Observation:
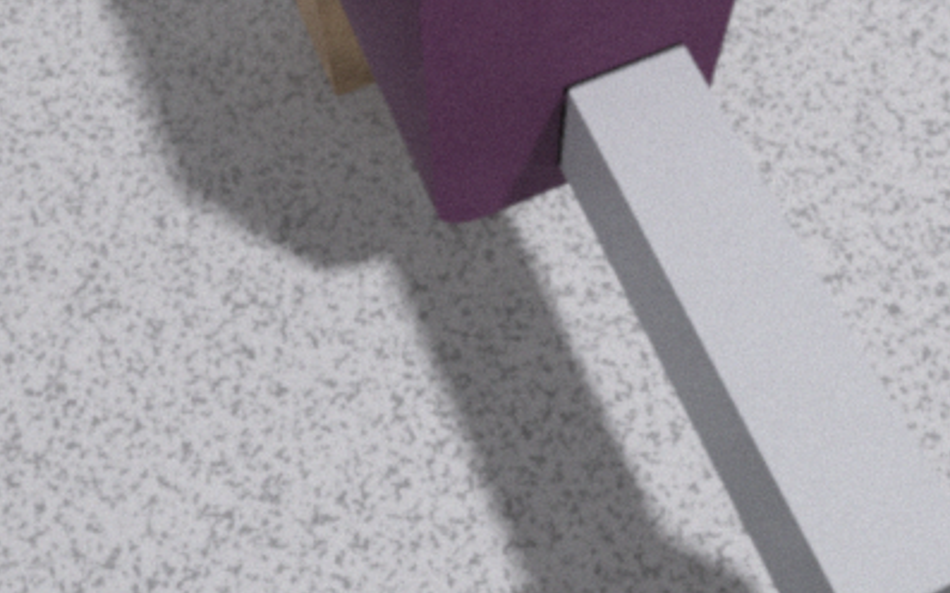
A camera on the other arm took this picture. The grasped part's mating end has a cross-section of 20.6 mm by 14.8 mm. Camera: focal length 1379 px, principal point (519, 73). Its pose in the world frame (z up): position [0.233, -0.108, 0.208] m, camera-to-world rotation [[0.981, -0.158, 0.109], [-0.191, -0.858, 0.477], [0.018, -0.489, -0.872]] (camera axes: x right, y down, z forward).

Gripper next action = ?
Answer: It's lined up and straight, so guide it straight in.

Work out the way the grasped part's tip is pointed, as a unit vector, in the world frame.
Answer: [-0.23, 0.97, 0.00]

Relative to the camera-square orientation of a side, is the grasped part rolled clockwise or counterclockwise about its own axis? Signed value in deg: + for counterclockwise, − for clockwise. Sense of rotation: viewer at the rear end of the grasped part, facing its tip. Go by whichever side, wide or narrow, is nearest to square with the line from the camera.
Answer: -17

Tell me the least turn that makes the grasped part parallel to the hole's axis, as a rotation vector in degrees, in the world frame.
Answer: [0, 0, 0]

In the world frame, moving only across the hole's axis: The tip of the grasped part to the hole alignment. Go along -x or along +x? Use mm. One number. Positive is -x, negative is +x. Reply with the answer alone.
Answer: +0.2

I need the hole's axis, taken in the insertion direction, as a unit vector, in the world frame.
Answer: [-0.23, 0.97, 0.00]
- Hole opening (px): (615, 106)
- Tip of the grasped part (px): (617, 106)
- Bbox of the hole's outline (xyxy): [555, 40, 682, 166]
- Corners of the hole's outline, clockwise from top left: (563, 86), (682, 40), (662, 123), (555, 166)
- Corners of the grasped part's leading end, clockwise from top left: (571, 87), (676, 46), (658, 122), (563, 160)
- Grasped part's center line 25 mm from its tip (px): (715, 284)
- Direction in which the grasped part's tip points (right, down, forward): [-0.41, -0.80, 0.44]

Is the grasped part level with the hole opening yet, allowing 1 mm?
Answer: Yes
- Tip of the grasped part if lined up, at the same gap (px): (616, 107)
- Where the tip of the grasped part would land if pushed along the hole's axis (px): (617, 105)
